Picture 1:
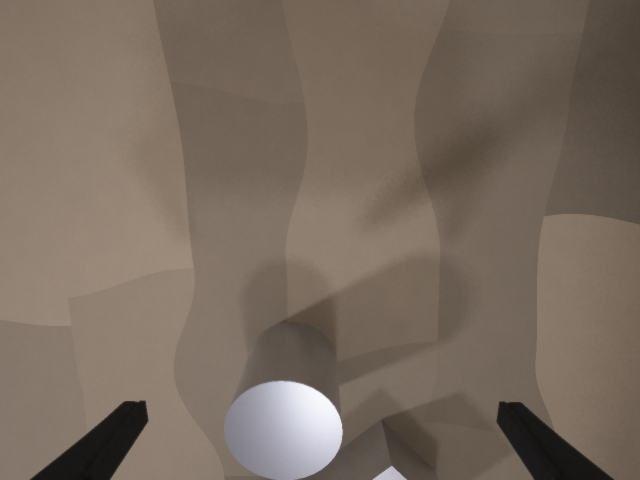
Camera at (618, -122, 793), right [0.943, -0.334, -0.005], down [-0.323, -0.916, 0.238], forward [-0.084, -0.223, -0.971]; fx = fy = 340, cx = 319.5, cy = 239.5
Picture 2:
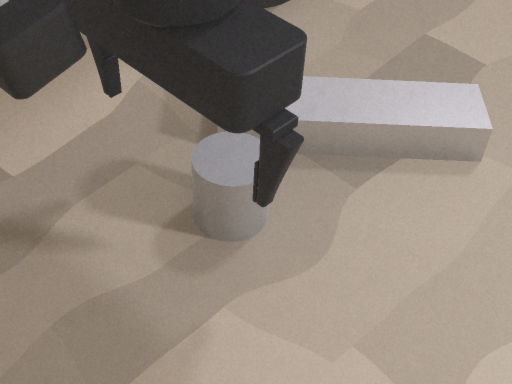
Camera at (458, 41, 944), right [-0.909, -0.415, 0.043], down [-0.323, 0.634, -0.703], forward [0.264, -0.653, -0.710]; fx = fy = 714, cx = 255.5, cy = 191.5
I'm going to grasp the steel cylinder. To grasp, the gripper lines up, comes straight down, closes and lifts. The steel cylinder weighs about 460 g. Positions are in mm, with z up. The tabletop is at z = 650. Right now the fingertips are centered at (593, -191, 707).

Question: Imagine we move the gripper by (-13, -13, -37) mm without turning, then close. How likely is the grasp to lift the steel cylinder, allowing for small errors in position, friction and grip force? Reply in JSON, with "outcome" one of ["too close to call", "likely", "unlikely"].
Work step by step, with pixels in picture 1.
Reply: Open fingertips: (176, 378) and (426, 379)
Their height above the table: 19 mm
Way in: clear.
The fingers overlap it by 23 mm from their tips.
Width at the pads: 41 mm
Once gripped, the pads press on it about 5° from head-on.
Weight: about 460 g
Center of mass: (288, 392), 5 mm horizontally from the middle of where it's gripped
The pads can hold that.
Answer: {"outcome": "likely"}
